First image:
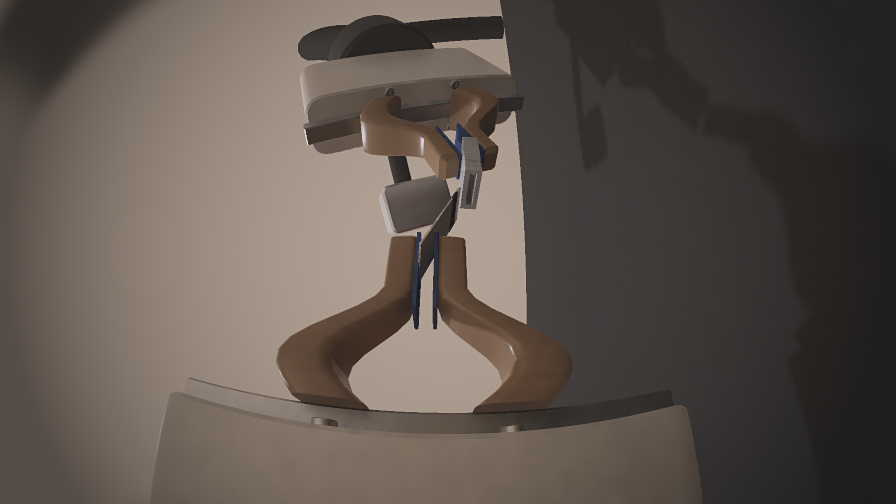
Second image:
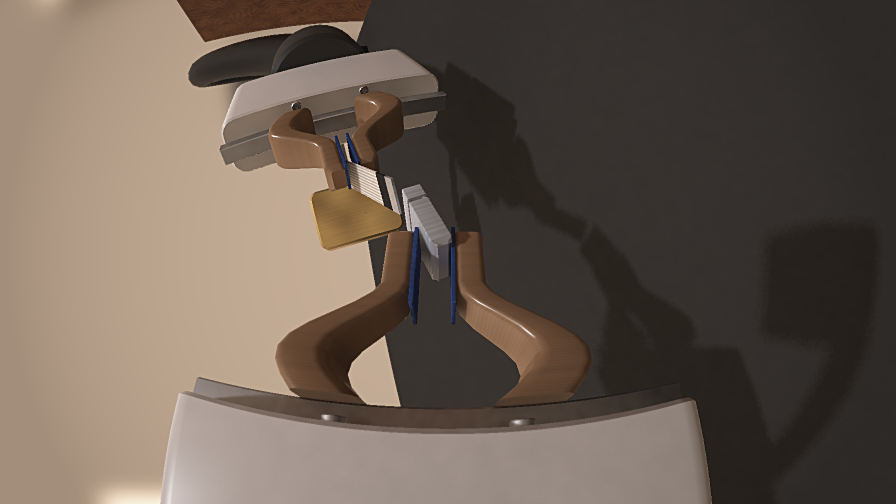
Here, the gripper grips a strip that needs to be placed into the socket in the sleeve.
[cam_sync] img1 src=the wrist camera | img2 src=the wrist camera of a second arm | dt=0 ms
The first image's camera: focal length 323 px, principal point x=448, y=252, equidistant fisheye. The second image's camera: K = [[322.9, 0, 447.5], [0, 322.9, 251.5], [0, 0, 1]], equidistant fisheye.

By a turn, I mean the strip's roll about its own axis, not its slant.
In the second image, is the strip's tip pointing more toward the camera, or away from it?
toward
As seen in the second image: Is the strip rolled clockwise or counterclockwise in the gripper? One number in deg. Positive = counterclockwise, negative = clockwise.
4
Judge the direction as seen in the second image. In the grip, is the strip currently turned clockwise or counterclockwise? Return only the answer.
counterclockwise
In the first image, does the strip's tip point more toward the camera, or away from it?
away
